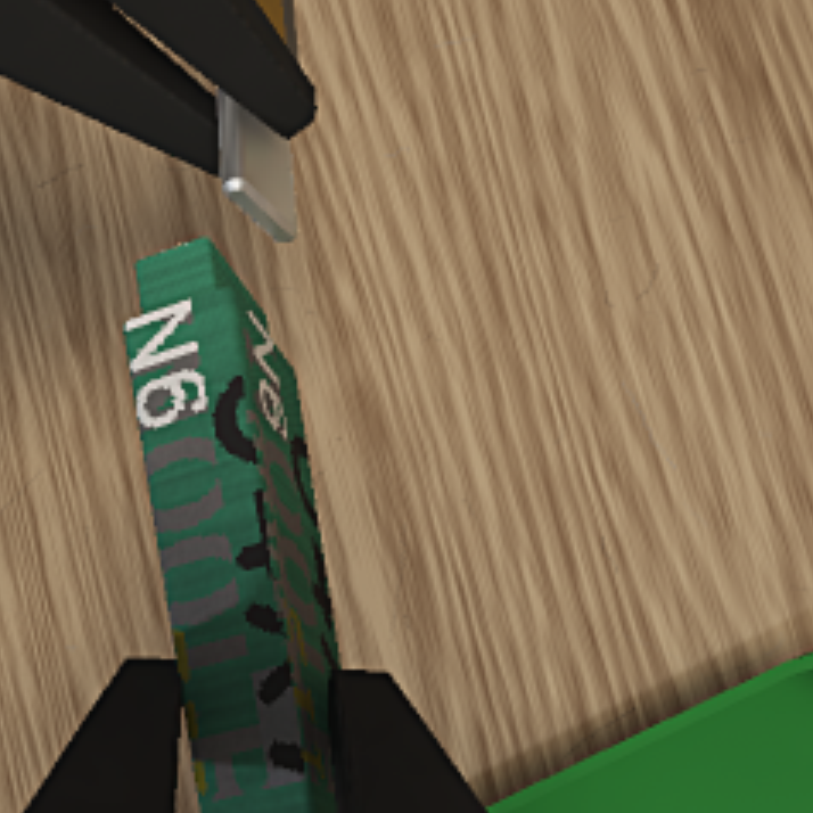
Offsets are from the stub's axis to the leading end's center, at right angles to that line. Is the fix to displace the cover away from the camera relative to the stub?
Yes
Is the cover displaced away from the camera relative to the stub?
No
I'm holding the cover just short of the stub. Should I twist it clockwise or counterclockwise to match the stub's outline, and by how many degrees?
Counterclockwise, 15 degrees.
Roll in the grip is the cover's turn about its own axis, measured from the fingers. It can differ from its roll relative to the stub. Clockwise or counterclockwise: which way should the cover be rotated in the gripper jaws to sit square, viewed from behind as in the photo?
Clockwise
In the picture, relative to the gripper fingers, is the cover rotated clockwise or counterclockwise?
It's rotated counterclockwise.
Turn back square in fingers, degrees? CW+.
+24°
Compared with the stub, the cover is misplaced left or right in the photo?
Left
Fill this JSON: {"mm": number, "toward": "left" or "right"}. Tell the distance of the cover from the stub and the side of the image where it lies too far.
{"mm": 7.3, "toward": "left"}
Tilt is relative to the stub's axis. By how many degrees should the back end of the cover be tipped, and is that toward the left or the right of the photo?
5°, toward the left.
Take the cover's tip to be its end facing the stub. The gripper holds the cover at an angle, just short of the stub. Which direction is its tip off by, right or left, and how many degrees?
Left, 5 degrees
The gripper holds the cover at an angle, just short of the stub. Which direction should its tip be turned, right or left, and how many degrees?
Right, 5 degrees
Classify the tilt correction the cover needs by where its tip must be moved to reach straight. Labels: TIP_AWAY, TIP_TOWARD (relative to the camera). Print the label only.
TIP_AWAY
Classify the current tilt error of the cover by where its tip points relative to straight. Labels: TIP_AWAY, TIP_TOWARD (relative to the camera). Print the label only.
TIP_TOWARD
